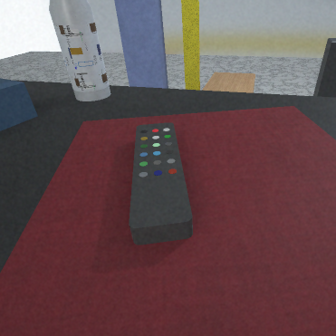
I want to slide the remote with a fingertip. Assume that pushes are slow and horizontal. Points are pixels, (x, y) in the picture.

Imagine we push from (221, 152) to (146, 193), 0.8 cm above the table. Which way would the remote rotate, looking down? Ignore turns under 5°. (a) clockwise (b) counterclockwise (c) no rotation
a

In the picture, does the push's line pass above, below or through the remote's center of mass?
Below it

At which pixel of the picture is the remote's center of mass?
(158, 168)

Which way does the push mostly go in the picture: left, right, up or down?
left
